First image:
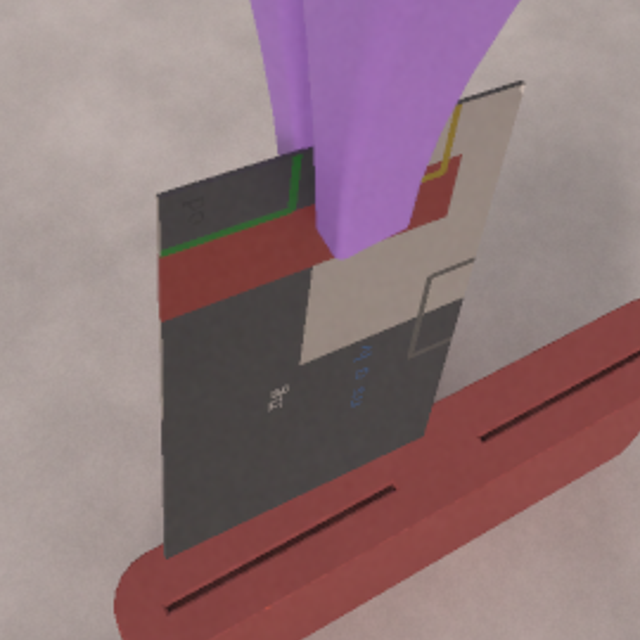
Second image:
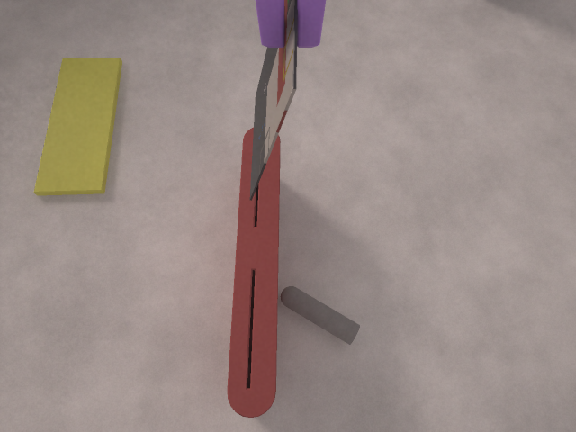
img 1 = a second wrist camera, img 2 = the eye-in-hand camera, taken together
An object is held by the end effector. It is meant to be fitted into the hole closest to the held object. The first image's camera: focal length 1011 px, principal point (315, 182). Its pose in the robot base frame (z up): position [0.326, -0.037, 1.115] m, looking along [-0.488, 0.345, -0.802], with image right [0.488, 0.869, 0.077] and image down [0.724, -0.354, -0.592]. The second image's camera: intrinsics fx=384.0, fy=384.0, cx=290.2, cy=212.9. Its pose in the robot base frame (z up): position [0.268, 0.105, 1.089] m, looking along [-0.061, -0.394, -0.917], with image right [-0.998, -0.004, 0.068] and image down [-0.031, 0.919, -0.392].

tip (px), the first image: (301, 492)
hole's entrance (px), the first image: (286, 544)
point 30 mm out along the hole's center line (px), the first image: (294, 495)
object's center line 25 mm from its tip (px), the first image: (313, 413)
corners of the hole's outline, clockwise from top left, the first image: (170, 603), (389, 484), (392, 490), (173, 609)
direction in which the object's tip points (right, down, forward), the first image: [-0.09, 0.73, 0.68]
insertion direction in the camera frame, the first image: [-0.08, 0.59, 0.80]
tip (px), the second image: (253, 146)
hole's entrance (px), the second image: (257, 180)
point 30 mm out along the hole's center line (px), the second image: (256, 151)
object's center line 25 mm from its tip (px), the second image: (261, 119)
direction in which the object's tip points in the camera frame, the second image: [-0.22, 0.29, 0.93]
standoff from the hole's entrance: 34.9 mm
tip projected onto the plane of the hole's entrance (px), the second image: (254, 181)
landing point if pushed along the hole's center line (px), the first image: (290, 550)

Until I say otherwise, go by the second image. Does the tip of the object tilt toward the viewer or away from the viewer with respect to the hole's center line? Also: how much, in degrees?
6.6° away

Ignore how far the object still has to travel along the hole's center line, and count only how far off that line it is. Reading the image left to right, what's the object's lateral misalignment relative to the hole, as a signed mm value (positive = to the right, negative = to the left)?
-1.5 mm

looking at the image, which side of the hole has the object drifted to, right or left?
left

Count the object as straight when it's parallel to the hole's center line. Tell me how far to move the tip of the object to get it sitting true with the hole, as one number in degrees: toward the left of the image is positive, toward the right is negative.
-8.5°

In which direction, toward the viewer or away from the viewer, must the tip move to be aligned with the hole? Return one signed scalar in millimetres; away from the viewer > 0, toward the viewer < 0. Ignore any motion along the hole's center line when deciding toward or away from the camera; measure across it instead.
0.2

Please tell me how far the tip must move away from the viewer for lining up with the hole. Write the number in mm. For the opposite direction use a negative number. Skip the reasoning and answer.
0.2

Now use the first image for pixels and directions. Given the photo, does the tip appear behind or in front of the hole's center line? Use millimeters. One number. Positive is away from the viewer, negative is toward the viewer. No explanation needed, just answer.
-1.0

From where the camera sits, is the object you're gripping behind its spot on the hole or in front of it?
In front

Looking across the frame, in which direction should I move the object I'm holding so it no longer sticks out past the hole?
To the left.

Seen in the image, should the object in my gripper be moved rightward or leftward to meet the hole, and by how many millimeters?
Leftward, 1.2 mm
